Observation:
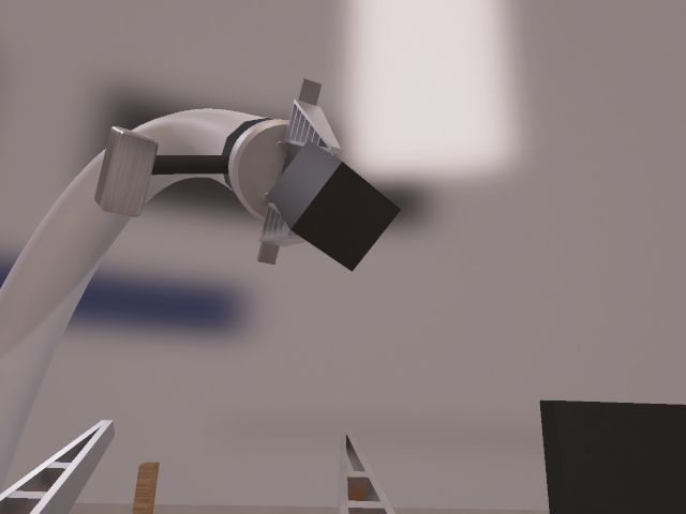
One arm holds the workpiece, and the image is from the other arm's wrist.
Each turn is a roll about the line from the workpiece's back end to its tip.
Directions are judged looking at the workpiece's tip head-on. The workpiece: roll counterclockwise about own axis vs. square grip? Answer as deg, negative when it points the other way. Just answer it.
-21
